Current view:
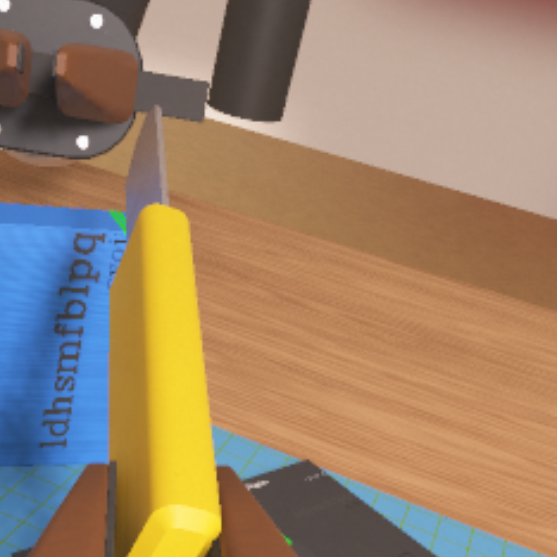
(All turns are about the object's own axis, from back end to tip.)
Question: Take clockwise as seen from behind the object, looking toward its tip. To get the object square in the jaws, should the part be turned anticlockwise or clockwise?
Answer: anticlockwise
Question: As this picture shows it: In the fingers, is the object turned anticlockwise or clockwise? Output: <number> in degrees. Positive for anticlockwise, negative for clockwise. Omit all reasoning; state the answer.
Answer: -19
